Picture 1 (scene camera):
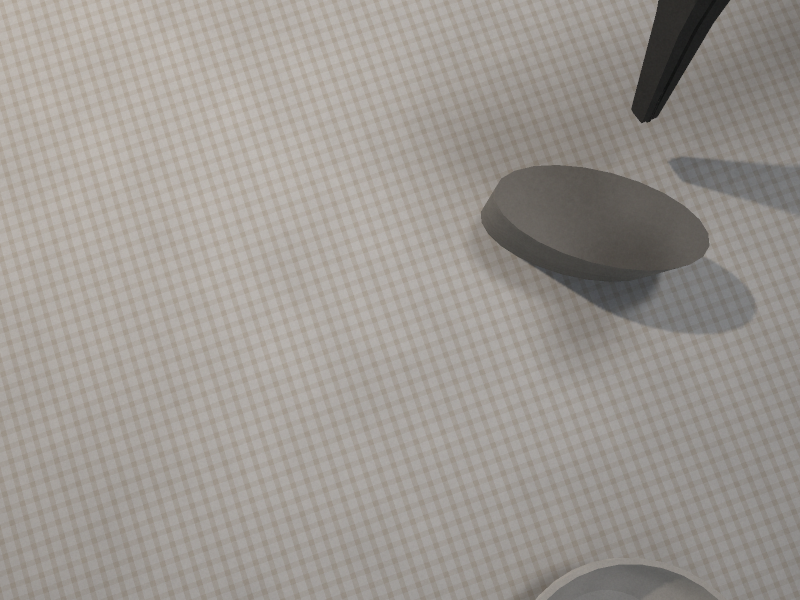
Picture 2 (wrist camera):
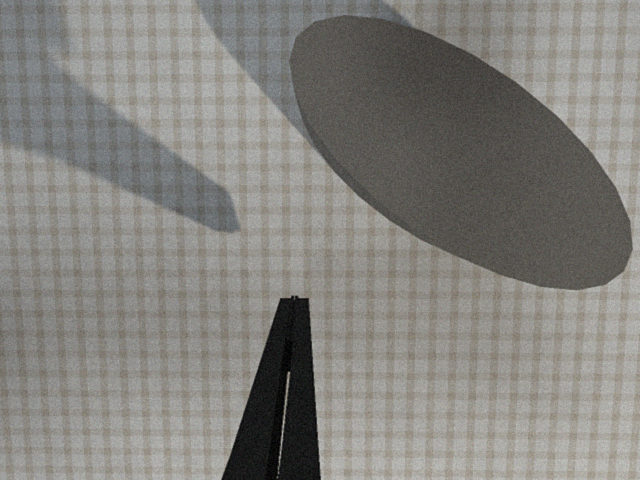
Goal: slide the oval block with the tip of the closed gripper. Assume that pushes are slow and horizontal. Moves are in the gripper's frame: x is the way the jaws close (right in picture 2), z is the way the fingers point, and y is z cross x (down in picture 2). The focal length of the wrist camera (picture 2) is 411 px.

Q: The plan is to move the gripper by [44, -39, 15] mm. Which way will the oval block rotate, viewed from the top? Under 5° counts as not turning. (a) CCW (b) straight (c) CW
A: b
